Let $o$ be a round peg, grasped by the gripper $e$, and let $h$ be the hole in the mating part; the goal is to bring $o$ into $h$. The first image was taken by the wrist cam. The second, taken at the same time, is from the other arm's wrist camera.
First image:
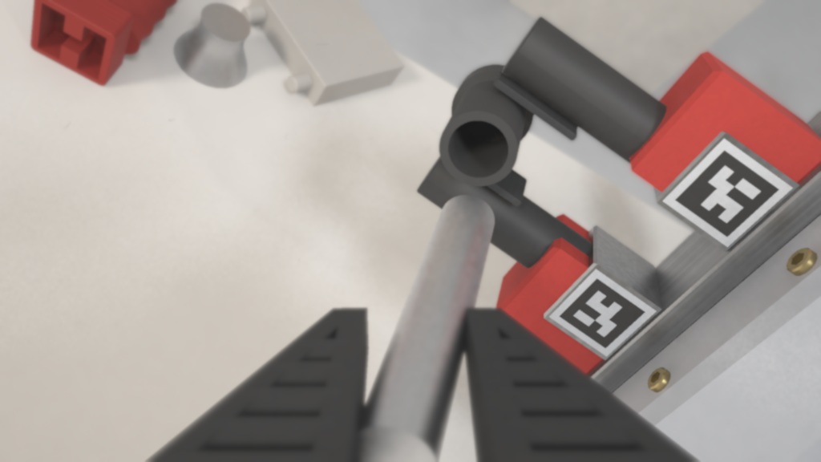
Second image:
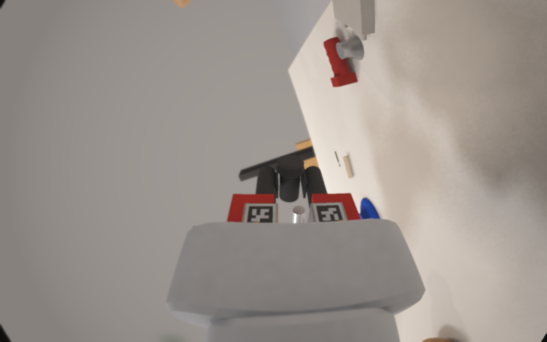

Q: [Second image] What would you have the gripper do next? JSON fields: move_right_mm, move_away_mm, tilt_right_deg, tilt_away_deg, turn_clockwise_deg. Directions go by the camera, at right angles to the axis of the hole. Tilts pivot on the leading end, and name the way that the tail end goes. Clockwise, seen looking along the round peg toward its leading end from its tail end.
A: {"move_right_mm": -8.0, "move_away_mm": 3.7, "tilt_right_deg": -2, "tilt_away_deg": 1, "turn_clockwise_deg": 0}
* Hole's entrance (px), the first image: [477, 149]
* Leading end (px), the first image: [467, 219]
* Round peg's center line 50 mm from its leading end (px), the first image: [398, 440]
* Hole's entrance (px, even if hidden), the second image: [289, 195]
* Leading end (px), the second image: [298, 210]
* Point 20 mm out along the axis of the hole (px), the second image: [287, 214]
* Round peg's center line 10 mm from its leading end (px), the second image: [298, 219]
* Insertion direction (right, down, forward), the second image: [0.00, -0.83, -0.55]
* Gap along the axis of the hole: 10 mm
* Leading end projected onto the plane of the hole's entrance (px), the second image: [299, 199]
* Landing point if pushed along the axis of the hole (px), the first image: [475, 194]
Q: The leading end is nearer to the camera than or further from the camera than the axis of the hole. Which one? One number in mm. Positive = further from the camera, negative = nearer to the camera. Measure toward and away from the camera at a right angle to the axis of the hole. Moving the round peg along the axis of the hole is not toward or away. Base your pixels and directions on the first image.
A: +9
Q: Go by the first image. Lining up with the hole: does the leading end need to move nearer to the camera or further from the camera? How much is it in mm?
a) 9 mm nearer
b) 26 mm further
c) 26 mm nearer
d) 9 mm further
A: a
